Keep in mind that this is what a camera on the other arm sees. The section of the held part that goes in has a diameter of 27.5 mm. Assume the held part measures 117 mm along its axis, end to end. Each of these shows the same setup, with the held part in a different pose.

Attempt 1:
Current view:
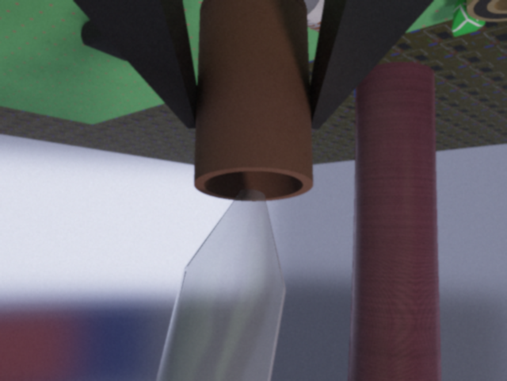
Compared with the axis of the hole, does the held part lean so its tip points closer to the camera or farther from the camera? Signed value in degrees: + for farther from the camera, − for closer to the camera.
4

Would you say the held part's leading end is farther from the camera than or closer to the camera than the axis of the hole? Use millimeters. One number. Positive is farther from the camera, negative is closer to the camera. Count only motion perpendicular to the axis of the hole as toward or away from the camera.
-0.1

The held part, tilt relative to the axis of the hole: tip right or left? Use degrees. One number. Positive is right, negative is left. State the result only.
11

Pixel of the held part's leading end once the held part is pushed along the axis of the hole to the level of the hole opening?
[252, 186]

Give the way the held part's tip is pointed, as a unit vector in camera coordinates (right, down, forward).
[0.19, -0.92, 0.34]

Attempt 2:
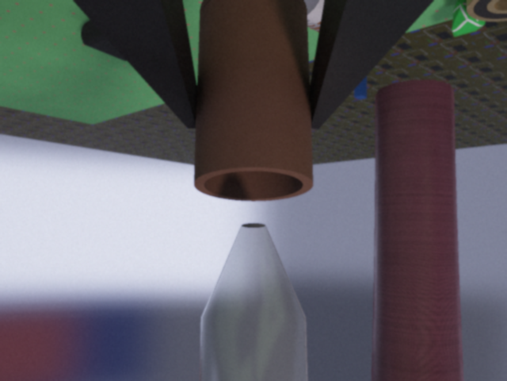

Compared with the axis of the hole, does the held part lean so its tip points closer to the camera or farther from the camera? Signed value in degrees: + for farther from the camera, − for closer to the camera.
0

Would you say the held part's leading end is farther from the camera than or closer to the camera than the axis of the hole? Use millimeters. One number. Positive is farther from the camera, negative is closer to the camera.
0.0

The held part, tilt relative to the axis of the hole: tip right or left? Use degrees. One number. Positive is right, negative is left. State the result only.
0

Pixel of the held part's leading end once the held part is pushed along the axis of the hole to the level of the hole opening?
[253, 186]

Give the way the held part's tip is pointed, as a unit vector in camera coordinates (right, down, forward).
[0.00, -0.96, 0.27]

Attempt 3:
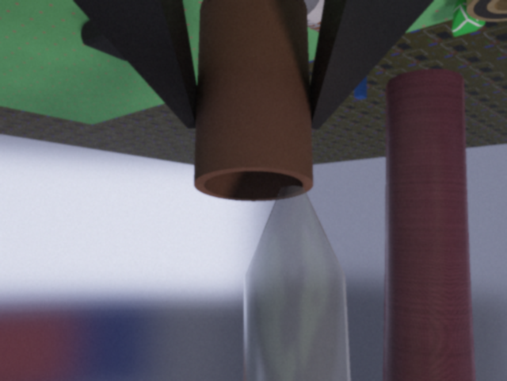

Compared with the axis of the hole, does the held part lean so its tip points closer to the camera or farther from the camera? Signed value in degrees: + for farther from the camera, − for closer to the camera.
0

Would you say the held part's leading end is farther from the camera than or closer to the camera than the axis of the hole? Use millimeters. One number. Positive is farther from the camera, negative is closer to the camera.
2.8

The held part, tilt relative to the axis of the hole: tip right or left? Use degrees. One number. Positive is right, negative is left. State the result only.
0

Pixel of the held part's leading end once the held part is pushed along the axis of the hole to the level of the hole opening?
[292, 188]

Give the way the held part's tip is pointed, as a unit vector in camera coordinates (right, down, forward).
[0.00, -0.96, 0.27]

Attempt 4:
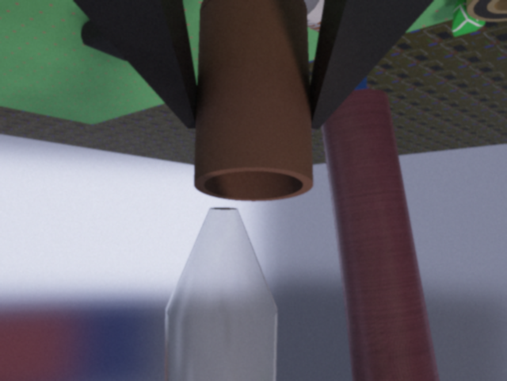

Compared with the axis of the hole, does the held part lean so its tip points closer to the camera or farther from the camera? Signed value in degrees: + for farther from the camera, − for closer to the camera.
-19

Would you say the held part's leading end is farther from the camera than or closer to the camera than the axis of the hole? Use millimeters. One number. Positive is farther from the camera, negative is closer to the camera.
-16.3

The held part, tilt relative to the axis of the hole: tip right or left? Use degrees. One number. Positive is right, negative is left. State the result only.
1

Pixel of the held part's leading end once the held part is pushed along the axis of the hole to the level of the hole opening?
[224, 167]

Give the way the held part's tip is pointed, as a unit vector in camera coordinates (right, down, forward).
[0.02, -1.00, -0.06]

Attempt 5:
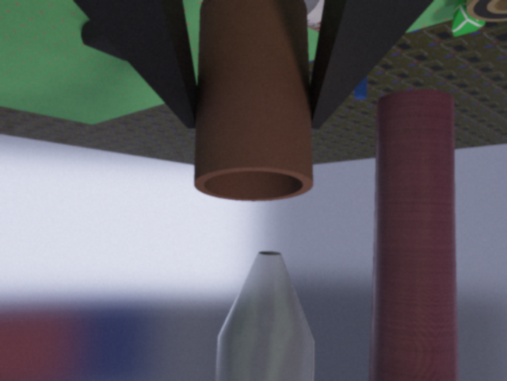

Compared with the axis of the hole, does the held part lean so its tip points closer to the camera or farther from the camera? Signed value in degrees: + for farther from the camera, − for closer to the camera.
2

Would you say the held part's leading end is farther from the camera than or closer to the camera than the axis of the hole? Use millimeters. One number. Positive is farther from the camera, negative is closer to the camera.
13.8

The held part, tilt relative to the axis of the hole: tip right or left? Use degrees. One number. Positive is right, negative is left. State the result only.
3

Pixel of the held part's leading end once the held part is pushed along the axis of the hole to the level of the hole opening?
[269, 198]

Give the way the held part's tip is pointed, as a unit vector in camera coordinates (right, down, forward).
[0.05, -0.95, 0.30]

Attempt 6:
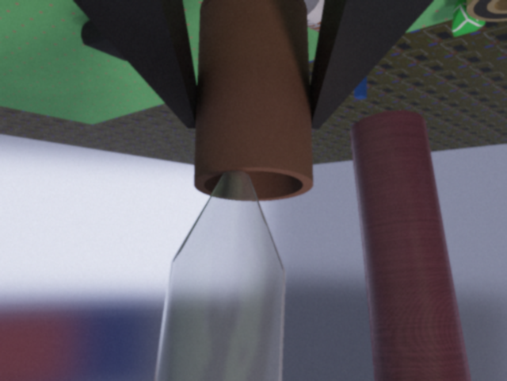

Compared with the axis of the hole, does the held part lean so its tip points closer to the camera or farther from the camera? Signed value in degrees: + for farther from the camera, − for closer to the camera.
8

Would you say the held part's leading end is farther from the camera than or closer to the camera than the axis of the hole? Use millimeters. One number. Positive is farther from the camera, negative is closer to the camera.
-11.6

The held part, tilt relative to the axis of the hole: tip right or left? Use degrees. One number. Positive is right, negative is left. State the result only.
4

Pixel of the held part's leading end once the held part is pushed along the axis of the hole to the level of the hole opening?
[236, 173]

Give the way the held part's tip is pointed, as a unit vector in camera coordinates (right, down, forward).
[0.06, -0.91, 0.41]
